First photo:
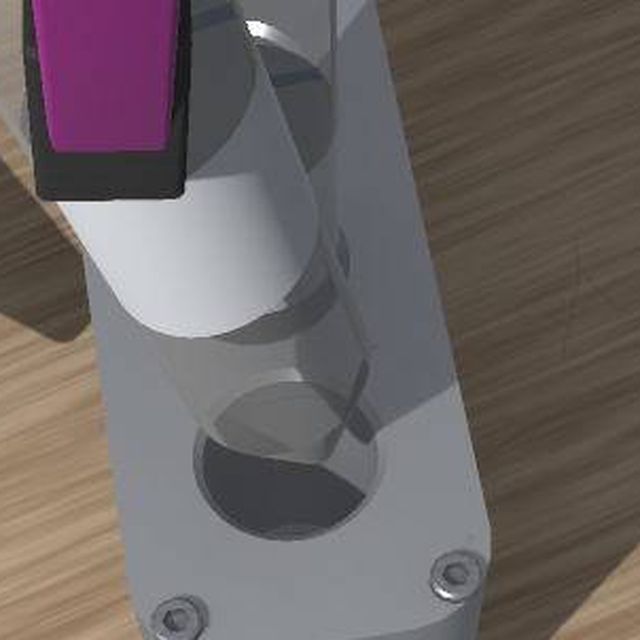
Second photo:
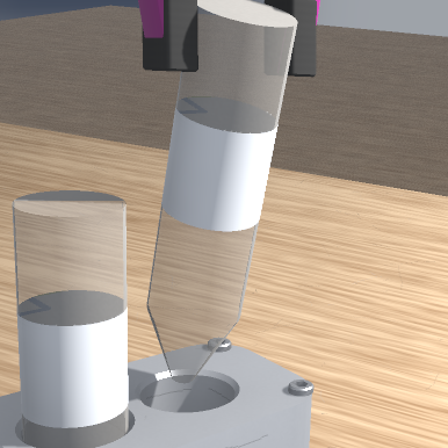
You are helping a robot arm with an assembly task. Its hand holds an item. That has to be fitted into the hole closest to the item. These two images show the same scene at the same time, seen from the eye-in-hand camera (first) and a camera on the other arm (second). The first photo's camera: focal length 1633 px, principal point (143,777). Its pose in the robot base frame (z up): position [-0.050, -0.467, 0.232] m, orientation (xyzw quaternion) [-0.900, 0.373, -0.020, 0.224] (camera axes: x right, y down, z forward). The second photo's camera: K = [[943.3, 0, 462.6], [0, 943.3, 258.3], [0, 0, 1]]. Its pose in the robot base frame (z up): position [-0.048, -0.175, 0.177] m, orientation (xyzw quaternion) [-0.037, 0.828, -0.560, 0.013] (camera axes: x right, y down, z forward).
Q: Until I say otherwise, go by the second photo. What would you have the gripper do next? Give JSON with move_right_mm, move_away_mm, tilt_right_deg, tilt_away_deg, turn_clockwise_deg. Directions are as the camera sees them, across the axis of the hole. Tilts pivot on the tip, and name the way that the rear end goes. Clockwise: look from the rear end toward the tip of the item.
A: {"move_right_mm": 1.3, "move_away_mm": -3.0, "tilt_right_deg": -7, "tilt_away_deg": 10, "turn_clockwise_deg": 0}
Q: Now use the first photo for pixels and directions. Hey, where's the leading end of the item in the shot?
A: (315,444)
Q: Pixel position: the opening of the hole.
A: (289,453)
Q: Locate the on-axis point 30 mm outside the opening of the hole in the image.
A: (280,316)
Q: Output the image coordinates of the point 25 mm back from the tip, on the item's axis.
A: (264,344)
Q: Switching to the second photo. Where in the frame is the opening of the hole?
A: (188,389)
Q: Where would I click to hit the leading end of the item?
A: (182,376)
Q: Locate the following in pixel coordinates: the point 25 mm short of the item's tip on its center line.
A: (197,289)
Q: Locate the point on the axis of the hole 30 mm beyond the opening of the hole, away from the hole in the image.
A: (189,274)
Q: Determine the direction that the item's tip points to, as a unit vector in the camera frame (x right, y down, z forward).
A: [-0.26, 0.88, 0.40]
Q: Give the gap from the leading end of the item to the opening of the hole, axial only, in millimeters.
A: 2.1
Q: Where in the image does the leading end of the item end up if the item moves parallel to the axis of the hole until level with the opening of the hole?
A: (182,384)
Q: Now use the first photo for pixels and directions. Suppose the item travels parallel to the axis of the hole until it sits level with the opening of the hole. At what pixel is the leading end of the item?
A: (315,452)
